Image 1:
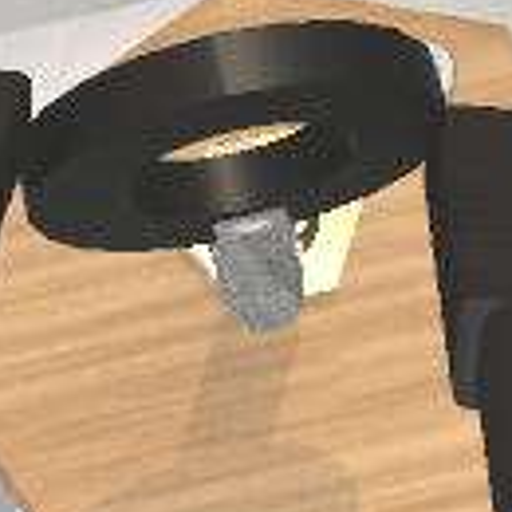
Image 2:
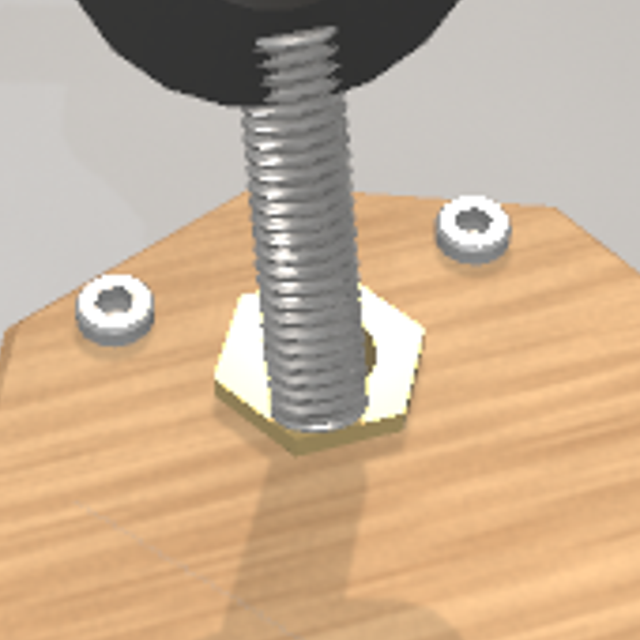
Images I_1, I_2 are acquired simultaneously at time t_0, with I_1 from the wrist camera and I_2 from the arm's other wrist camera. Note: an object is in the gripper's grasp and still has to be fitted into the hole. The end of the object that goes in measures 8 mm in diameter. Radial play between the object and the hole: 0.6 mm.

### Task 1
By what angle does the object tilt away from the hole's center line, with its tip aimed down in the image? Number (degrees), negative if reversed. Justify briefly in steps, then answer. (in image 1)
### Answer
Tip at (264, 292)
50 mm back along its center line: (227, 107)
If it were straight, that would be at (267, 380)
The difference has a component of 266.9 px up in the image
At about 14.18 px/mm, that's 266.9 / 14.18 = 18.8 mm
Its tail end leans asin(18.8 / 50) = 22° that way, so its tip points down in the image
Answer: 22

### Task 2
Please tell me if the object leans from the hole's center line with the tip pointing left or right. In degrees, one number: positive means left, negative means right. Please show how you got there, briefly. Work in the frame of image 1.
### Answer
Tip at (264, 292)
50 mm back along its center line: (227, 107)
If it were straight, that would be at (267, 380)
The difference has a component of 40.4 px left
At about 14.06 px/mm, that's 40.4 / 14.06 = 2.9 mm
Its tail end leans asin(2.9 / 50) = 3° that way, so its tip points right
Answer: -3

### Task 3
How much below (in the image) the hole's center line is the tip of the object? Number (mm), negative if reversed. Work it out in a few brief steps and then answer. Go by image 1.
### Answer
Tip at (264, 292), hole at (271, 217)
Gap along the axis ≈ 1.5 mm
Pushed straight in, it lands at (264, 290)
Its miss has a component of 72.7 px down in the image
Scale that way ≈ 10.68 px/mm
Offset = 72.7 / 10.68 = 6.8 mm
Answer: 6.8

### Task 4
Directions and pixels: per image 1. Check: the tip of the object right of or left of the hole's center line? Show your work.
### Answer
Tip at (264, 292), hole at (271, 217)
Gap along the axis ≈ 1.5 mm
Pushed straight in, it lands at (264, 290)
Its miss has a component of 7.2 px left
Scale that way ≈ 10.59 px/mm
Offset = 7.2 / 10.59 = 0.7 mm
Answer: Left
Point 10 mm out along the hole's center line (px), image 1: (272, 227)
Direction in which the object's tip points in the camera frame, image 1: [0.06, 0.43, 0.90]
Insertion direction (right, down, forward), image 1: [0.00, 0.06, 1.00]
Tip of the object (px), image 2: (319, 408)
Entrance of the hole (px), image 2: (320, 352)
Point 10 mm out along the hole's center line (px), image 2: (322, 268)
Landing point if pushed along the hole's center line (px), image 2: (319, 420)
